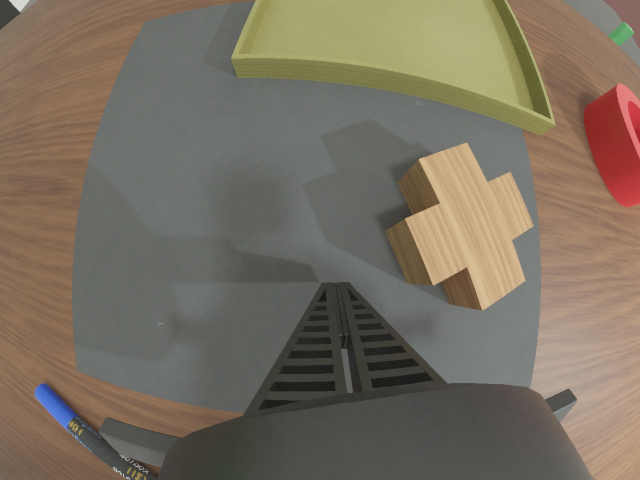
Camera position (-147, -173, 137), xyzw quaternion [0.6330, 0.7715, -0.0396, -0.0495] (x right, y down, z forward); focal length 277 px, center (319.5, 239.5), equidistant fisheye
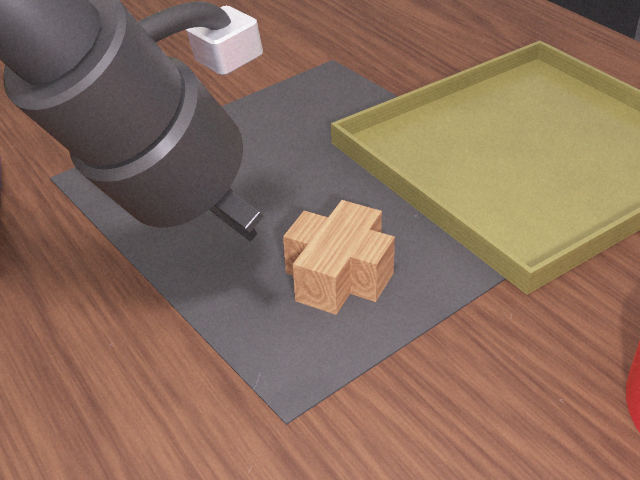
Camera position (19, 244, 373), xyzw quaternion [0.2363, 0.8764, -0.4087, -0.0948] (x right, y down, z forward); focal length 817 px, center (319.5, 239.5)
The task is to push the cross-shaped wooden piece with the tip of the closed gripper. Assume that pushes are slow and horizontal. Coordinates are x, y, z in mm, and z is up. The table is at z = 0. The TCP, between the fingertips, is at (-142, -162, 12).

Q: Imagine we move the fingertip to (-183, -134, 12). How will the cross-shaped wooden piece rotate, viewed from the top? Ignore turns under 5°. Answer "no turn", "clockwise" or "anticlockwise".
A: clockwise
